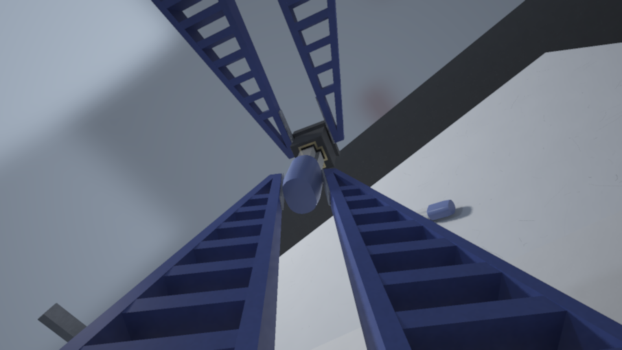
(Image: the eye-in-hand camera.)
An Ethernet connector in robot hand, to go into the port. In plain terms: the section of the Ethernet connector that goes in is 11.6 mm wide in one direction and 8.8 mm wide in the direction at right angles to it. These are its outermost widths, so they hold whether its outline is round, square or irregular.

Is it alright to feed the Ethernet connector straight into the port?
Yes. It's lined up and straight, so push it straight in.

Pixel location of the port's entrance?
(312, 157)

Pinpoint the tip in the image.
(311, 159)

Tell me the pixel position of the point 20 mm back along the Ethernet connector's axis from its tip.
(305, 177)

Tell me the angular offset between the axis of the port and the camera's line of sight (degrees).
22

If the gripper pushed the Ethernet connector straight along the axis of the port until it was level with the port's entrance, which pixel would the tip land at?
(312, 157)

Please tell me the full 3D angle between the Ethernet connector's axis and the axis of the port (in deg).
0
